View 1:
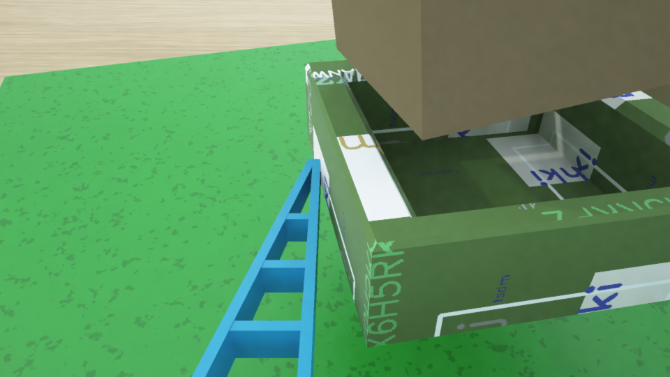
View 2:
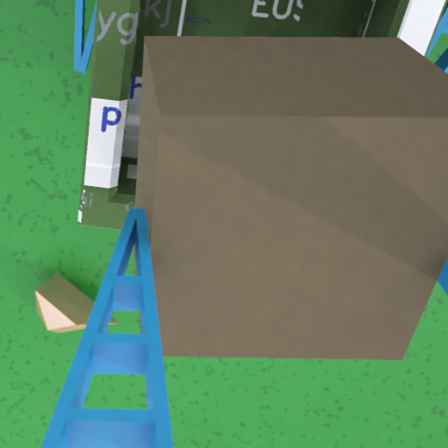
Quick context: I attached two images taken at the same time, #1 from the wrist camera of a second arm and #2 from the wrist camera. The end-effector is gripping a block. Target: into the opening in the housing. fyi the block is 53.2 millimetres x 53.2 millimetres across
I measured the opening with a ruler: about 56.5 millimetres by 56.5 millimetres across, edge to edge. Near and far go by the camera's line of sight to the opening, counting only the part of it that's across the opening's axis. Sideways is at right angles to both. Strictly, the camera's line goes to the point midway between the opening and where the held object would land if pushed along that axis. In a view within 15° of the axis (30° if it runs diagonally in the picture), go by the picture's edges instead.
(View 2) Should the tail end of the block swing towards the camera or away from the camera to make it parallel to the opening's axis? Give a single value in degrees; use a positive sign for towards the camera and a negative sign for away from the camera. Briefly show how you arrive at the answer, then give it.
If it were straight, the block would be seen about 25° from end-on
It's seen about 30° from end-on
Its tail end leans 30 - 25 = 5° away from the camera, so its leading end points towards the camera
So: 5
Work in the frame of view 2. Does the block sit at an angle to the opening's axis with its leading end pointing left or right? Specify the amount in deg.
4° left
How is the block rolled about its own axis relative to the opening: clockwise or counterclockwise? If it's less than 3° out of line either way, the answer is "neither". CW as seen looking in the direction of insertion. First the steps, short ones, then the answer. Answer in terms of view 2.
Across its leading end, its midline runs from (138, 149) to (364, 151)
Matched to the opening, that would run from (138, 141) to (362, 159)
So it's rolled about 4° counterclockwise
So: Counterclockwise
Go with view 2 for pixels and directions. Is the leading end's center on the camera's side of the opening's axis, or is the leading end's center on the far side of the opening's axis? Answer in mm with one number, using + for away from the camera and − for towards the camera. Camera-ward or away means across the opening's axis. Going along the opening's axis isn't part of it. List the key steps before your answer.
View 2: leading end at (251, 150), opening at (243, 109)
View 1: leading end at (489, 59), opening at (503, 114)
Let g be the gap along the axis, d the offset away from view 2's camera, and s the offset to the right in view 2
s ≈ -0.9 mm
In view 2 it looks 9.6 mm out along the axis: 0.36 g + 0.93 d + 0.01 s = 9.6
In view 1 it looks 10.8 mm out along the axis: 0.91 g + 0.22 d - 0.36 s = 10.8
Solving: g = 9.9 mm, d = 6.5 mm
So: 6.5
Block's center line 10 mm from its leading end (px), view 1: (492, 11)
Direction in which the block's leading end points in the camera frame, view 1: [0.11, 0.83, 0.55]
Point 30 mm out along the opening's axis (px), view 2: (258, 161)
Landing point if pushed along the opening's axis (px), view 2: (246, 134)
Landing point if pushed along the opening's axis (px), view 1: (481, 103)
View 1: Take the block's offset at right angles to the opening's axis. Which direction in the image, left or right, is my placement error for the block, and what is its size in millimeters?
Left, 5.0 mm
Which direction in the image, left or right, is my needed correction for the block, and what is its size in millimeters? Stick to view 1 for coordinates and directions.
Right, 5.0 mm
